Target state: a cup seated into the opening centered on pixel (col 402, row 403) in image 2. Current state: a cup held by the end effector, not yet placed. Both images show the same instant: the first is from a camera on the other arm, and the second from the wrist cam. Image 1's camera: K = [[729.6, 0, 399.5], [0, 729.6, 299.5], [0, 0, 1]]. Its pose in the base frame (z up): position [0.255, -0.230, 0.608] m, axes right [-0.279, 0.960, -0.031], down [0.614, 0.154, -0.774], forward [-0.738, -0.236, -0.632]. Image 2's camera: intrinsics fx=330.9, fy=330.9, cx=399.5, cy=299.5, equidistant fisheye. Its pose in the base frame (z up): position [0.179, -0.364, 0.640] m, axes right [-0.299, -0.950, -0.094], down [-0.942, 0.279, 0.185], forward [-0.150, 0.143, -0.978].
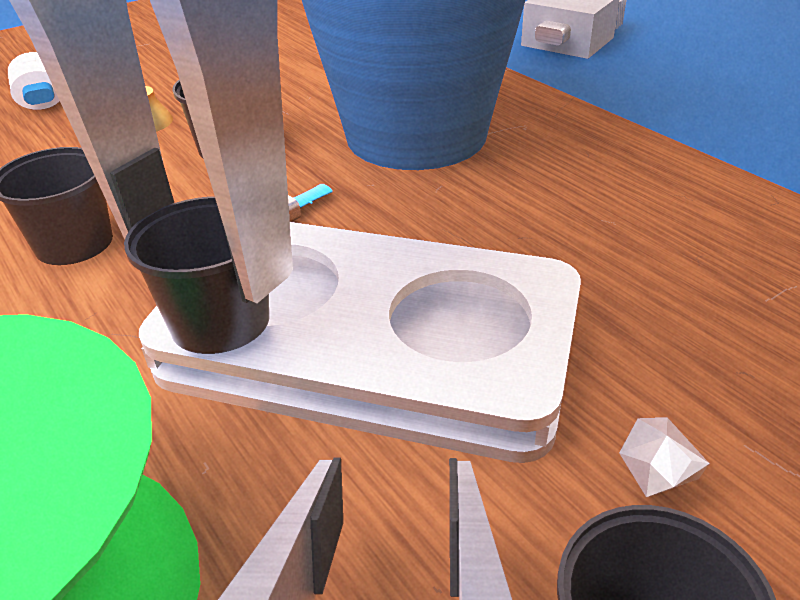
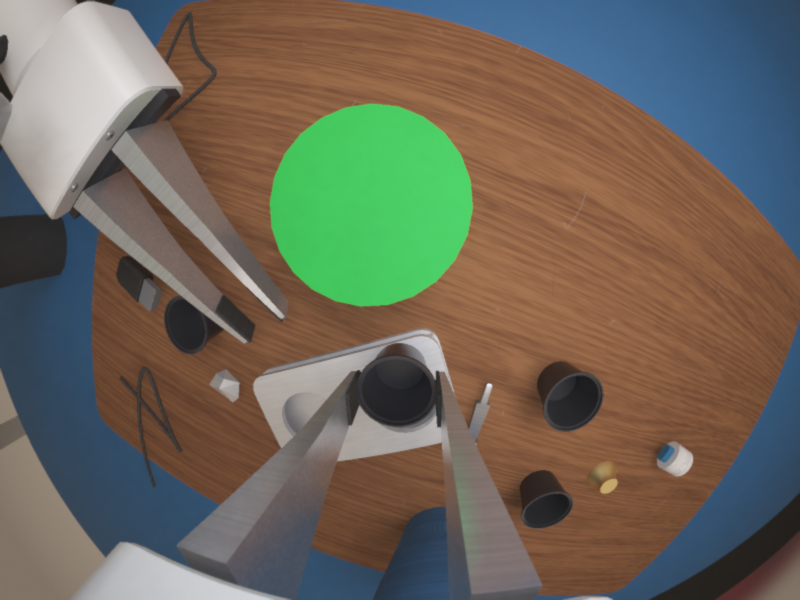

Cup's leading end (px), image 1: (220,321)
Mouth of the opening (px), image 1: (272,282)
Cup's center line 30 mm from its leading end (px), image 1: (199,233)
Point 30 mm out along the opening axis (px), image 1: (257,199)
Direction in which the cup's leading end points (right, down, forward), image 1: [0.04, 0.80, 0.60]
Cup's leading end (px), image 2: (400,367)
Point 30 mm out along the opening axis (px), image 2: (397,431)
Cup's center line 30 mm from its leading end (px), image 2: (396,393)
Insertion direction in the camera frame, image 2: [0.09, -0.18, 0.98]
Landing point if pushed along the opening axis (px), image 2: (400,365)
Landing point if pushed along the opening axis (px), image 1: (221,326)

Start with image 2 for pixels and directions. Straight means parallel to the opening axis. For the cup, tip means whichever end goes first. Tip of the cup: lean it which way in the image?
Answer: Right

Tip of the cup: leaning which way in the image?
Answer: Left

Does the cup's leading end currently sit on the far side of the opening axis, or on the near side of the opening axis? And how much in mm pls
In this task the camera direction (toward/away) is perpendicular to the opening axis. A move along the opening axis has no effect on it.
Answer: Near side, 22.9 mm

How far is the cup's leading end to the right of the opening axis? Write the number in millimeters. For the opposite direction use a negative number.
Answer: -5.5

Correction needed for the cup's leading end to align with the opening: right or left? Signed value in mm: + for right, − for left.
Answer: 5.5
